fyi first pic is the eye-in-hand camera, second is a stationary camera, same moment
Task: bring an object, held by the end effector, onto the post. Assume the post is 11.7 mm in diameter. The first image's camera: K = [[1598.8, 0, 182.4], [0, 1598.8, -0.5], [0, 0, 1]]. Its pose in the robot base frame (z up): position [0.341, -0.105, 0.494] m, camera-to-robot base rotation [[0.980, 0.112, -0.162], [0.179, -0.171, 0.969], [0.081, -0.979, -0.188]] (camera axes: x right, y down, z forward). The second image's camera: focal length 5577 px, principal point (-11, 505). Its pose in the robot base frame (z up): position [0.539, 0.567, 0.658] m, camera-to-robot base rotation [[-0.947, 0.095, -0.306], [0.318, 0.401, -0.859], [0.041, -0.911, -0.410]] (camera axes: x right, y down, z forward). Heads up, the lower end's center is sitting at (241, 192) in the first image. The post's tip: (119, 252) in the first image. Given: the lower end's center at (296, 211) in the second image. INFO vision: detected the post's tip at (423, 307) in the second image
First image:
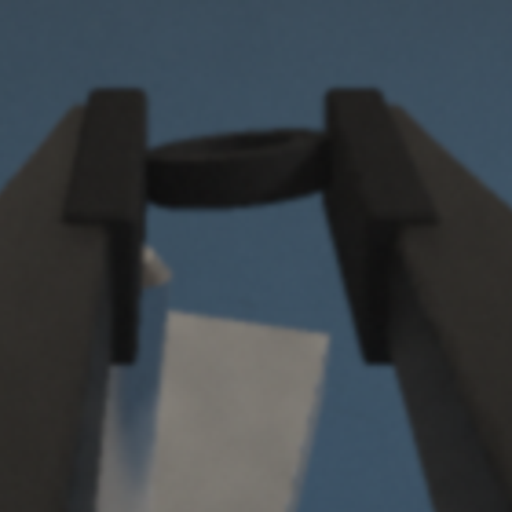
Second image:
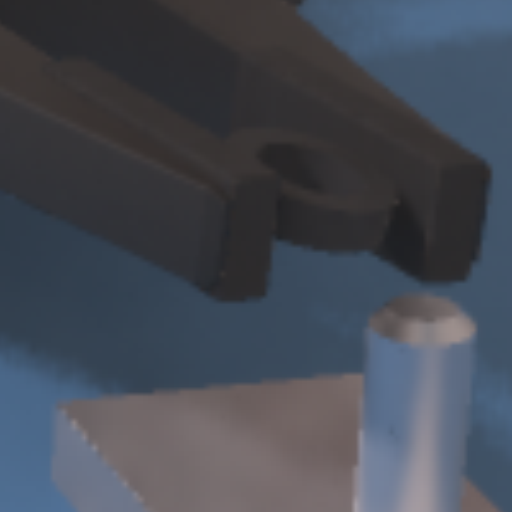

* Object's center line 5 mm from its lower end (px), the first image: (235, 144)
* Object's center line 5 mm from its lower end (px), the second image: (310, 170)
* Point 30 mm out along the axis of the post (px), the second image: (444, 44)
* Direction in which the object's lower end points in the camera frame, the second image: [-0.27, 0.86, 0.43]
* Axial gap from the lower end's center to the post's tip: 10.2 mm
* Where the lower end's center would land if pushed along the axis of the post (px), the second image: (290, 300)
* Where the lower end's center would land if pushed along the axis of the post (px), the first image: (232, 286)
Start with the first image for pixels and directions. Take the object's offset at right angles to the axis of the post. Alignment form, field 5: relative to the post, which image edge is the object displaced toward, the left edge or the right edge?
Right edge
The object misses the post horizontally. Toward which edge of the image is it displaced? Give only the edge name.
right
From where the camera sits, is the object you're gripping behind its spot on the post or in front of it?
In front
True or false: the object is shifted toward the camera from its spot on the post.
True
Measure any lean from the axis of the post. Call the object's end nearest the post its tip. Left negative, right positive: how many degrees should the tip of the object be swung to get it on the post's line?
-11°
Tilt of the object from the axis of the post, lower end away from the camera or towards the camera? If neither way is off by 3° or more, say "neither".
Towards
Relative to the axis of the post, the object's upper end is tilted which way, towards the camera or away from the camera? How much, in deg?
8° away
